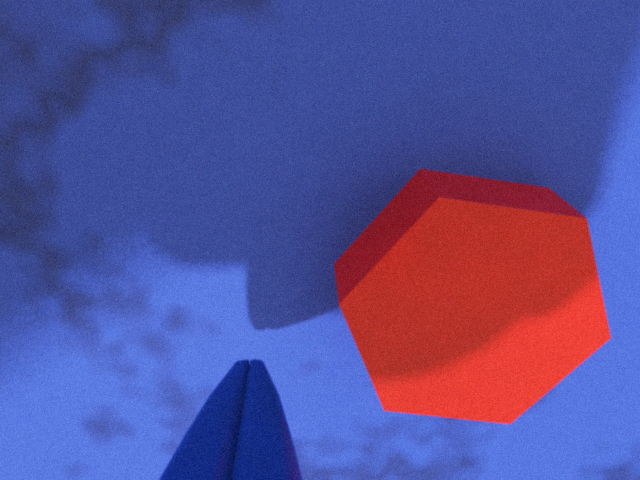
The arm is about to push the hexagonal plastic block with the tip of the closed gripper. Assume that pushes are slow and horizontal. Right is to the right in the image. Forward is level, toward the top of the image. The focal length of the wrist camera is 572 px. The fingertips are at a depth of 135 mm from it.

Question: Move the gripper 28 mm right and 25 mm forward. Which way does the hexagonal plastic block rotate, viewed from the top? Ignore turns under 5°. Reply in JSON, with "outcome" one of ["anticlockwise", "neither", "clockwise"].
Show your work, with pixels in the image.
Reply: The push goes from (250, 367) to (371, 270).
In the image, it goes mostly right.
The center of mass is at (466, 299). Projected to the push's height, it's at (470, 307).
The push's line passes above the center of mass.
Pushing right, above the center of mass, turns it clockwise.
Answer: {"outcome": "clockwise"}
